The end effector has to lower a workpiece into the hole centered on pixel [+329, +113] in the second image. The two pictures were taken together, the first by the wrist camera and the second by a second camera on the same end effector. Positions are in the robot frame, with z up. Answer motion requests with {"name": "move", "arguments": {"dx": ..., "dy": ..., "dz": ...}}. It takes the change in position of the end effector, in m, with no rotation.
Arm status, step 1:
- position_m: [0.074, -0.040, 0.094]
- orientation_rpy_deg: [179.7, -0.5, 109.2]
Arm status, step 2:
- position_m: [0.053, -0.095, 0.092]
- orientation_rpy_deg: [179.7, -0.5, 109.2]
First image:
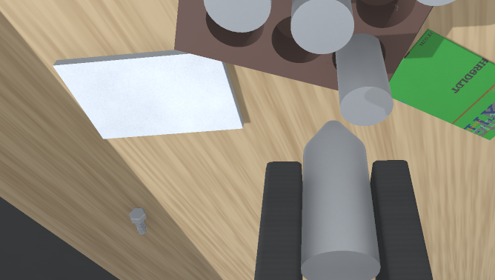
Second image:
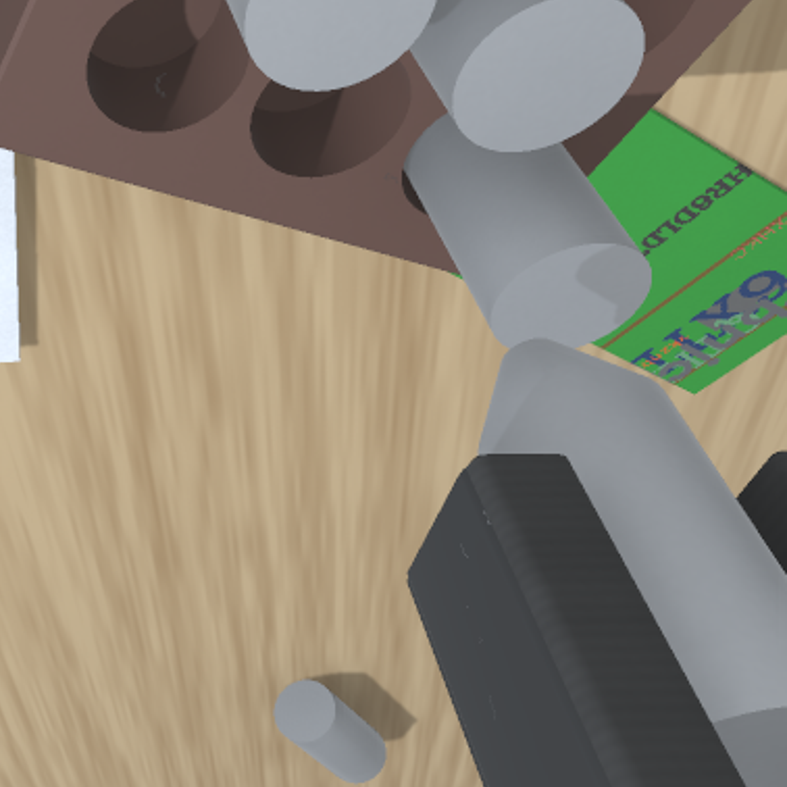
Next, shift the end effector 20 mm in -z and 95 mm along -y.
{"name": "move", "arguments": {"dx": 0.000, "dy": -0.095, "dz": -0.020}}

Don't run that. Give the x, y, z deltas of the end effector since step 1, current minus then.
[-0.021, -0.055, -0.002]

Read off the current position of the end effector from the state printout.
[0.053, -0.095, 0.092]

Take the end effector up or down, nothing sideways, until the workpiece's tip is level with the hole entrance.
{"name": "move", "arguments": {"dx": 0.000, "dy": 0.000, "dz": -0.041}}

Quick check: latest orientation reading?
[179.7, -0.5, 109.2]
